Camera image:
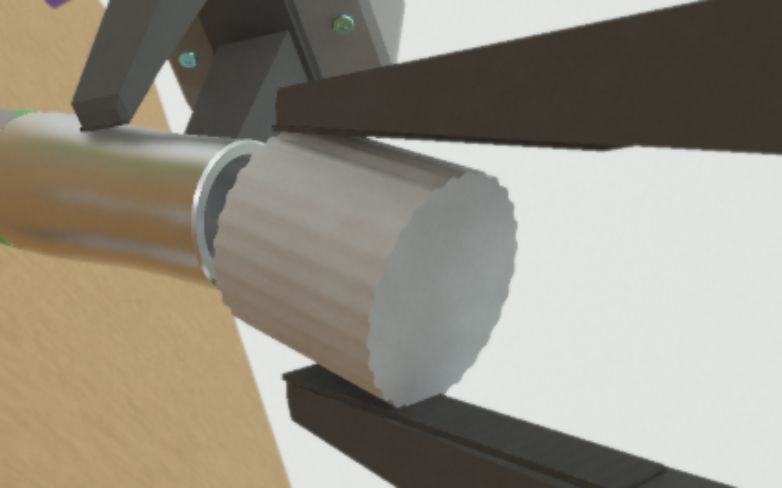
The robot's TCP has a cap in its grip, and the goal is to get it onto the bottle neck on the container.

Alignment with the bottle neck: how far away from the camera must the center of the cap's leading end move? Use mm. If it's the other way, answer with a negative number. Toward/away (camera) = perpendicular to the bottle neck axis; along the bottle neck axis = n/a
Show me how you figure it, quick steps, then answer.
Leading end at [288, 225], bottle neck at [248, 217]
Gap along the axis ≈ 12.6 mm
Pushed straight on, it lands at [213, 212]
Its miss has a component of 35.6 px nearer to the camera
Scale that way ≈ 4.7 px/mm
Offset = 35.6 / 4.7 = 7.6 mm
Final answer: 7.6
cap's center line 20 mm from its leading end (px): [439, 288]
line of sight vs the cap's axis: 56°
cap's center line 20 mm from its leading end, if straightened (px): [443, 253]
